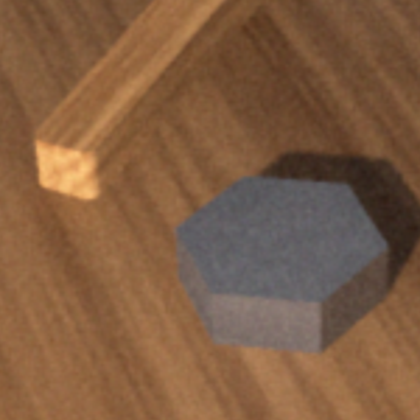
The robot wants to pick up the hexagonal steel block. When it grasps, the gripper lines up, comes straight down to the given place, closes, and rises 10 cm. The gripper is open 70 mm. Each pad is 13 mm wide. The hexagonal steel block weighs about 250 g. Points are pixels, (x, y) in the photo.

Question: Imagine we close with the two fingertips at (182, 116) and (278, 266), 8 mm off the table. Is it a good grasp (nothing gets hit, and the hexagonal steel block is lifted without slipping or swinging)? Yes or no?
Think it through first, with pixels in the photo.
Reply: Way in: a finger hits the hexagonal steel block at (254, 249).
Answer: No
